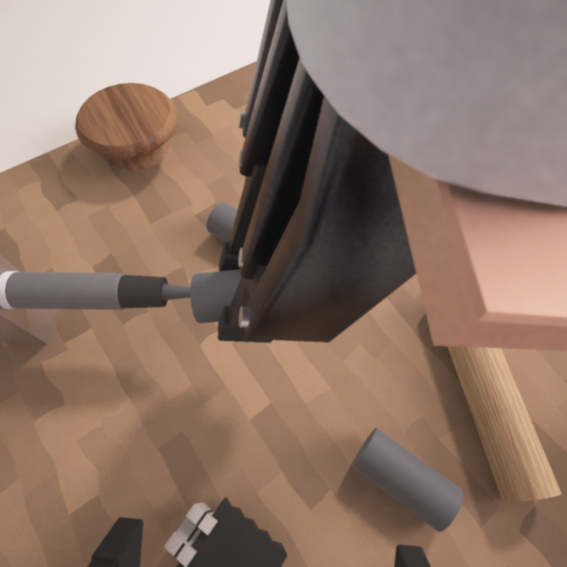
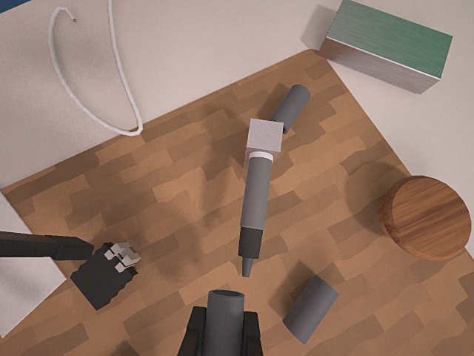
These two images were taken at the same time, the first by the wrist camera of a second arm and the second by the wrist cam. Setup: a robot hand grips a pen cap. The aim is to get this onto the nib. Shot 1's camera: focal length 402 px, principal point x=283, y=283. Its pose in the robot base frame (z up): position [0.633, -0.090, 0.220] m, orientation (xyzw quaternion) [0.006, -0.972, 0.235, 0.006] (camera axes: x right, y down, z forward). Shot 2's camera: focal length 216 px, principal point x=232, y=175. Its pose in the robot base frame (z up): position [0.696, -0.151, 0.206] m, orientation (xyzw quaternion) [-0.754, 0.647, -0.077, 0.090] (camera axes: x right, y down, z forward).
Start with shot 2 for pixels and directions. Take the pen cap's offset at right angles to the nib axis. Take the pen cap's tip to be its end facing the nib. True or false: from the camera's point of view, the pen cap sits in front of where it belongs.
True
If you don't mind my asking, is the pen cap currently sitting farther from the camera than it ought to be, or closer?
closer
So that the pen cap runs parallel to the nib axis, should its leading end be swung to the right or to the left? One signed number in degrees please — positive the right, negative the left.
3.9
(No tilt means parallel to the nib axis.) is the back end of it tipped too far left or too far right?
right
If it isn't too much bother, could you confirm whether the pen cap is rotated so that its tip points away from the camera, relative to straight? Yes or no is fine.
Yes
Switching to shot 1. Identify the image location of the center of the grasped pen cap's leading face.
x=197, y=298
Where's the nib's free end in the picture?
x=191, y=292
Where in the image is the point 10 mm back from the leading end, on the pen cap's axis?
x=224, y=296
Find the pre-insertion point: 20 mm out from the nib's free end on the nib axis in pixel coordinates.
x=239, y=293
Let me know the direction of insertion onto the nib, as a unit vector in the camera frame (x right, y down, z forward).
[-1.00, -0.01, -0.01]
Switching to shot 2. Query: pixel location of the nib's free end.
x=245, y=276
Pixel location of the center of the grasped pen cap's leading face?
x=226, y=293
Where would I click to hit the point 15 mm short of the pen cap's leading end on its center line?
x=223, y=327
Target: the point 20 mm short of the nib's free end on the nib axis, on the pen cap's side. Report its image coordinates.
x=240, y=314
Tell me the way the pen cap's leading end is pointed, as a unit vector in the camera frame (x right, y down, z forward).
[0.09, -0.94, 0.33]
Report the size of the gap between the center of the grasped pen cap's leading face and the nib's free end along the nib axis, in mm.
6.2
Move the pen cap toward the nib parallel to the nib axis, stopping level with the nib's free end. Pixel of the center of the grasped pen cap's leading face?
x=228, y=279
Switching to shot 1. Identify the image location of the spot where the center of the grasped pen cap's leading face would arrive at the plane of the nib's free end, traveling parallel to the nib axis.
x=180, y=298
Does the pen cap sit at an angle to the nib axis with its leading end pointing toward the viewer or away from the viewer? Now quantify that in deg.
3.4° away
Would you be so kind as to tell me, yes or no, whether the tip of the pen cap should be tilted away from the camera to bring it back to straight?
No
